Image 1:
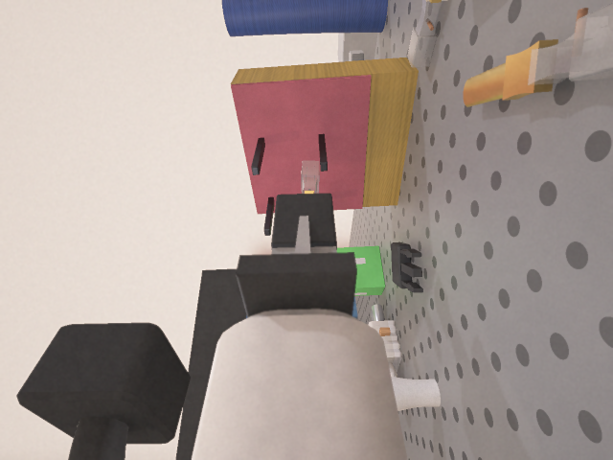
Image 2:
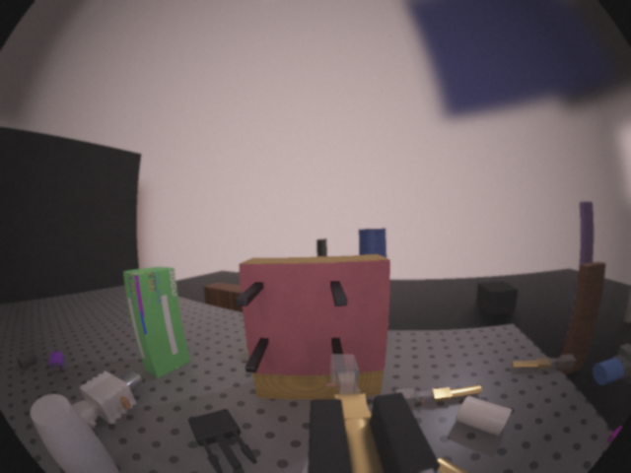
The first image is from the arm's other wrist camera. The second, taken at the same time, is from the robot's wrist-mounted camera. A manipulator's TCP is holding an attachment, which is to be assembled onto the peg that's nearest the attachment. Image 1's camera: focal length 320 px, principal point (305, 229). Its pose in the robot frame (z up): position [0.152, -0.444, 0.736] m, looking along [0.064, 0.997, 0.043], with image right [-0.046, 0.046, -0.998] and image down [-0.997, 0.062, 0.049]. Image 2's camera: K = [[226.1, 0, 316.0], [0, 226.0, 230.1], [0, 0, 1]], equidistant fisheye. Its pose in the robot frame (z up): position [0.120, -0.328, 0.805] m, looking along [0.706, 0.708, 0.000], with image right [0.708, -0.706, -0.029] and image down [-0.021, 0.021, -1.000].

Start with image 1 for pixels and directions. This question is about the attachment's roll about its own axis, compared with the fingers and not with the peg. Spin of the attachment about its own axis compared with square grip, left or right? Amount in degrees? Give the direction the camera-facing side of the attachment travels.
2° right
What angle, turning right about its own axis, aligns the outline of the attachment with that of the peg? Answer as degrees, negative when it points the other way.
-4
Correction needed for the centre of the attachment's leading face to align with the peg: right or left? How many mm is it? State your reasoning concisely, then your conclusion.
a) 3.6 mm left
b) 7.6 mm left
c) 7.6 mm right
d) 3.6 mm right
Leading end at (310, 169), peg at (324, 167)
Gap along the axis ≈ 1.7 mm
Pushed straight on, it lands at (310, 167)
Its miss has a component of 13.3 px left
Scale that way ≈ 1.76 px/mm
Offset = 13.3 / 1.76 = 7.6 mm
Final answer: c
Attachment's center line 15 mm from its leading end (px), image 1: (310, 184)
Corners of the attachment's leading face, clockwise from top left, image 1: (302, 160), (319, 160), (318, 178), (302, 177)
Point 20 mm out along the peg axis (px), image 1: (325, 187)
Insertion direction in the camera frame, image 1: [0.00, -0.66, 0.75]
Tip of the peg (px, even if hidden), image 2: (340, 371)
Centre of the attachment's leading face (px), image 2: (341, 362)
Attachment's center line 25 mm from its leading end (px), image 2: (347, 391)
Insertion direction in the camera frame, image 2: [0.00, 0.00, 1.00]
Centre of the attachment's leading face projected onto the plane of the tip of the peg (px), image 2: (341, 360)
